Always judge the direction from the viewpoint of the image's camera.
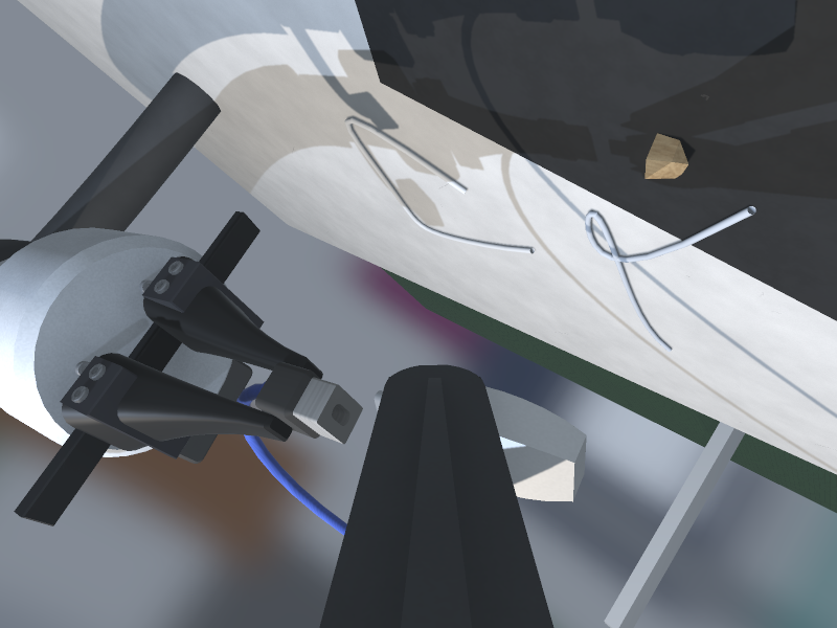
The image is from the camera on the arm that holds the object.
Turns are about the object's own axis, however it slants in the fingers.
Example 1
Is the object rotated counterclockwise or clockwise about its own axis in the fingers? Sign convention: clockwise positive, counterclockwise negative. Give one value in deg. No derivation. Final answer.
-15
